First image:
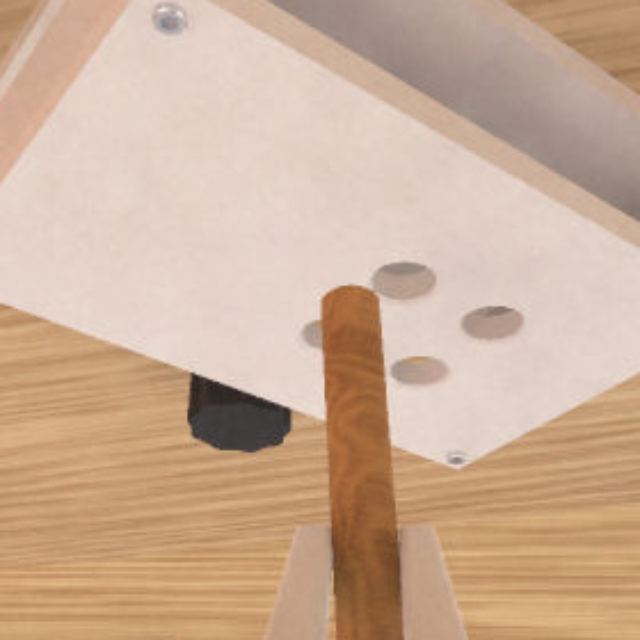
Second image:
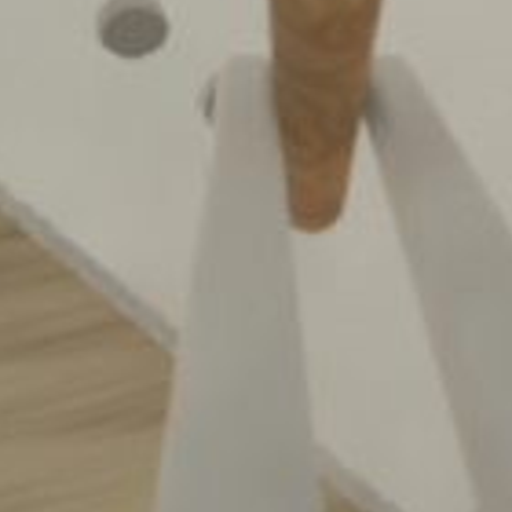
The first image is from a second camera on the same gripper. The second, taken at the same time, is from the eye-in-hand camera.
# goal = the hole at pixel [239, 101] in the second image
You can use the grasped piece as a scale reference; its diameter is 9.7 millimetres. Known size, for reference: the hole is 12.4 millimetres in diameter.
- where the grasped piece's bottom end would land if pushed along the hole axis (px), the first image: (350, 210)
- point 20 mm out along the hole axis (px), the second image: (241, 56)
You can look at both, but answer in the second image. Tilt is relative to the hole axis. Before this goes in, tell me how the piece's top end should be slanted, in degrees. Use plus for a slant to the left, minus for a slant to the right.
-3°
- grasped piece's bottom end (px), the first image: (349, 300)
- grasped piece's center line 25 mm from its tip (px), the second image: (314, 152)
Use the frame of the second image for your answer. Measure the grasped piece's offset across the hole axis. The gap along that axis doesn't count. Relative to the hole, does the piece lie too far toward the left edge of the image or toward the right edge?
It lies too far toward the right edge.
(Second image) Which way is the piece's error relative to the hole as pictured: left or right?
Right
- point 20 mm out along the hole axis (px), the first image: (405, 374)
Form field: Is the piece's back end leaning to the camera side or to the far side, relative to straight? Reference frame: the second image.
The back end leans 2° to the camera side.
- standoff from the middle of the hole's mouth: 18.9 mm
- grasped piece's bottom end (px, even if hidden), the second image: (311, 199)
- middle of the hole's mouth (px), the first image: (403, 284)
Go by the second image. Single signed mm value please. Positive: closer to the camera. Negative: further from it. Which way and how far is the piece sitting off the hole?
19.7
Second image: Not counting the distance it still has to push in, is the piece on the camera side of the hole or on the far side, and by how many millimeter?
On the camera side, 19.7 mm.
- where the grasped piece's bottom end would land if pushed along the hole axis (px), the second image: (302, 231)
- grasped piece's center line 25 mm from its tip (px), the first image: (358, 432)
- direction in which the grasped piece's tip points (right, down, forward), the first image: [-0.06, -0.88, 0.48]
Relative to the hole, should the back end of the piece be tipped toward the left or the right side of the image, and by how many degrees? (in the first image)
Toward the left side, 3 degrees
